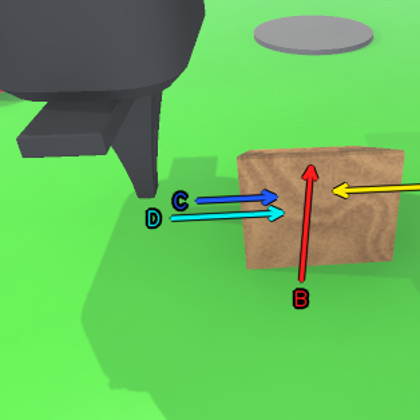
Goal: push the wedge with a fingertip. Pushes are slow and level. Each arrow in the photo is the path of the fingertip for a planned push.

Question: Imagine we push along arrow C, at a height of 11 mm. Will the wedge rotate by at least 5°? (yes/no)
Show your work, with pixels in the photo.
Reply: The push goes from (197, 200) to (274, 197).
In the photo, it goes mostly right.
The center of mass is at (313, 185). Projected to the push's height, it's at (313, 194).
The push's line passes through the center of mass.
Pushing right, through the center of mass, slides it with almost no turn.
Answer: no
